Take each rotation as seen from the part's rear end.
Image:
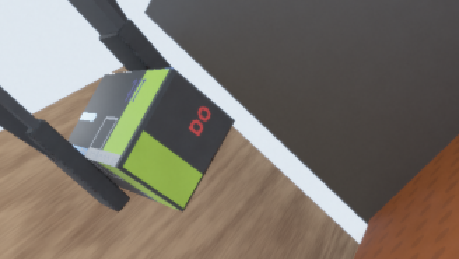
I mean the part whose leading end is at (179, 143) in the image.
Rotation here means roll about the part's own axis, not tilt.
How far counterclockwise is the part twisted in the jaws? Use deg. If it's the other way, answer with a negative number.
-10
